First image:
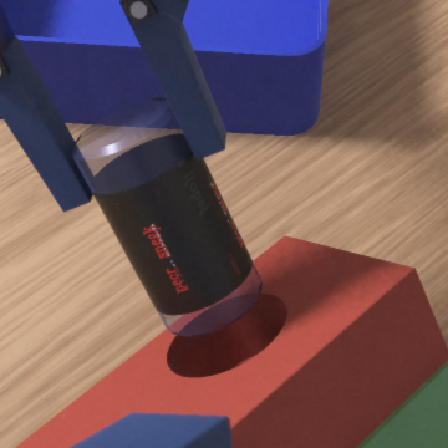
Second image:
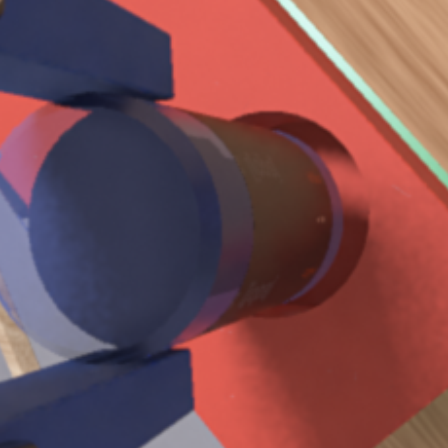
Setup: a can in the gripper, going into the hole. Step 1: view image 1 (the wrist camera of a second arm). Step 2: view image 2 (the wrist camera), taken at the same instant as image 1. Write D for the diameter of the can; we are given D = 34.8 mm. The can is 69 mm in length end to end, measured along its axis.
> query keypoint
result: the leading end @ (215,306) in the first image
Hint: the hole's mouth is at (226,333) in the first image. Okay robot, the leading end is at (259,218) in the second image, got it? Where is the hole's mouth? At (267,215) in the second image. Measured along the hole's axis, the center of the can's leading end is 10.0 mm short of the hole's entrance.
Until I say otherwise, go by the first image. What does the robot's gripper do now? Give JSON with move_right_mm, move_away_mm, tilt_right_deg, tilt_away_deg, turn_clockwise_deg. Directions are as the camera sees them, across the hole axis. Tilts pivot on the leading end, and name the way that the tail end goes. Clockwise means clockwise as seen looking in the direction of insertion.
{"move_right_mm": -1.0, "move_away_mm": -1.4, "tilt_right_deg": 0, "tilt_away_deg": 0, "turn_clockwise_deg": 0}
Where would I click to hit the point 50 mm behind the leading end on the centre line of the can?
(149,177)
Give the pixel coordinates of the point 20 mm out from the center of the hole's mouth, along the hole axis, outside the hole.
(201,285)
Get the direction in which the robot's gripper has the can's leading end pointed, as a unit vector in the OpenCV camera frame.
[0.37, 0.82, 0.44]
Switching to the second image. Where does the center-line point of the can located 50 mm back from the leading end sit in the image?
(152,226)
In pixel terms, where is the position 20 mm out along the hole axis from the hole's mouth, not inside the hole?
(234,217)
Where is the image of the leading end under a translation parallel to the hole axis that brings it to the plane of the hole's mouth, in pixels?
(274,217)
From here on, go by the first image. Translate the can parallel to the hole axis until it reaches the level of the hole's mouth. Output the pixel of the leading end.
(228,330)
